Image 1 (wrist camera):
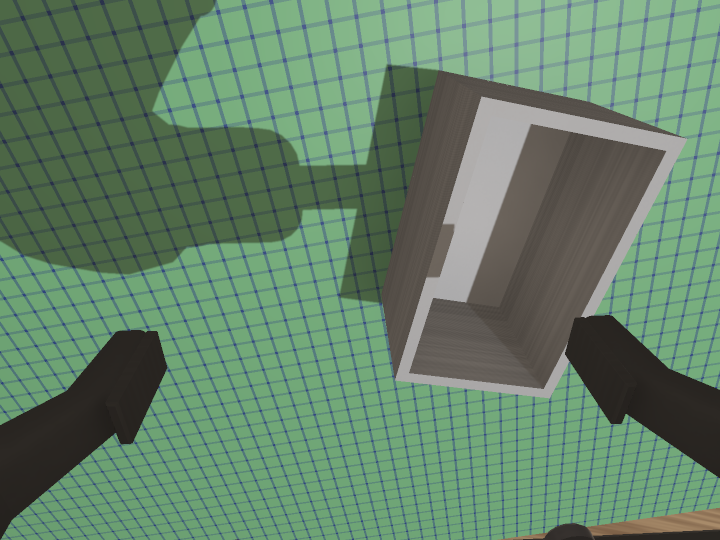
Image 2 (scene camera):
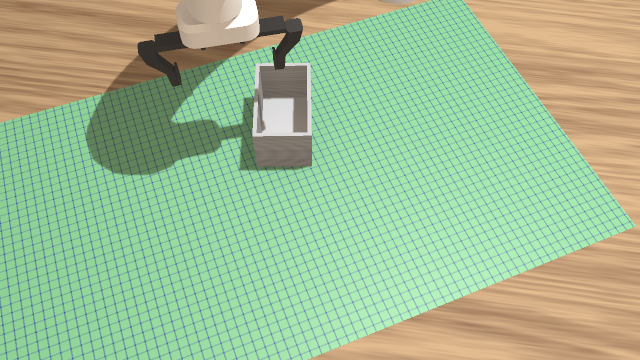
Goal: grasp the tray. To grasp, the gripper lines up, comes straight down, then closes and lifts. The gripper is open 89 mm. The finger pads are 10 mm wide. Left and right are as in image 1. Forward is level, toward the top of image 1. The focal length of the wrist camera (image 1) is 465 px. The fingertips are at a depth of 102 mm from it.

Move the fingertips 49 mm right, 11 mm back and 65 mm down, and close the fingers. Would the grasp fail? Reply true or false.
false

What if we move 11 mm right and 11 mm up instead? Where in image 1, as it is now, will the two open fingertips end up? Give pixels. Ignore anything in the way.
(203, 382) and (645, 366)

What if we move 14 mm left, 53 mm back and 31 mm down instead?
(184, 415) and (452, 405)

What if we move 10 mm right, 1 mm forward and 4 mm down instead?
(214, 331) and (606, 318)

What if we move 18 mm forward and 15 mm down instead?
(168, 240) and (557, 230)

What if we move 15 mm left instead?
(93, 350) and (503, 337)

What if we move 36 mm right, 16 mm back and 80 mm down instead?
(334, 245) and (561, 239)
